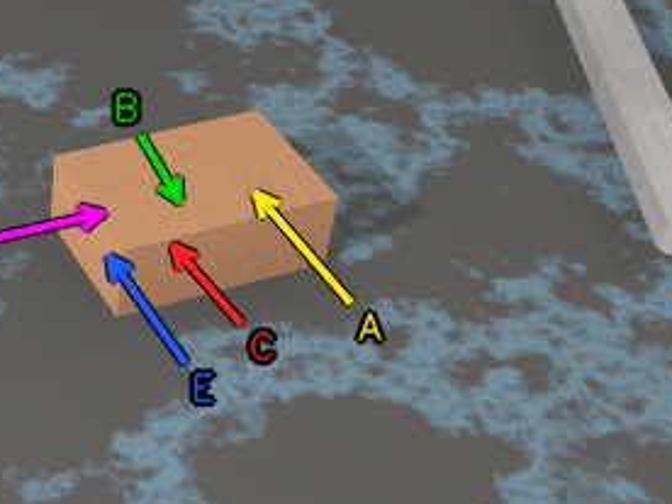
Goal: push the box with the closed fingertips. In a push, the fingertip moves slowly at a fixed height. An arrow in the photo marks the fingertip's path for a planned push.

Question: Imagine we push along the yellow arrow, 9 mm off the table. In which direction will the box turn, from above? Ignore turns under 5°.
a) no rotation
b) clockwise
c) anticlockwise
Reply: c
